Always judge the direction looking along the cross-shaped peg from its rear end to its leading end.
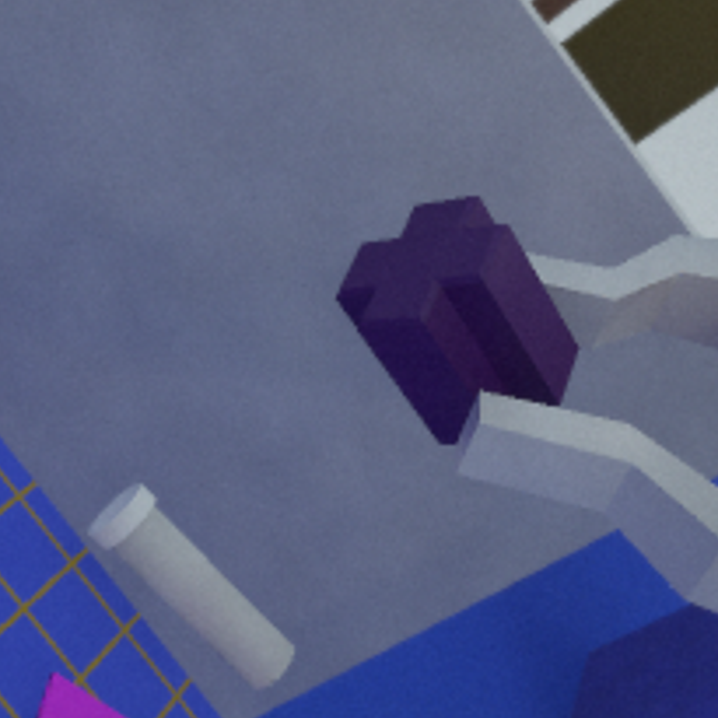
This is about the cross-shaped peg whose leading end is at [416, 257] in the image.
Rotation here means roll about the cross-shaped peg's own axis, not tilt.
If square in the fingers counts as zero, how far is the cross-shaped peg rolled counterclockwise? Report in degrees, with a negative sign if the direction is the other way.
18
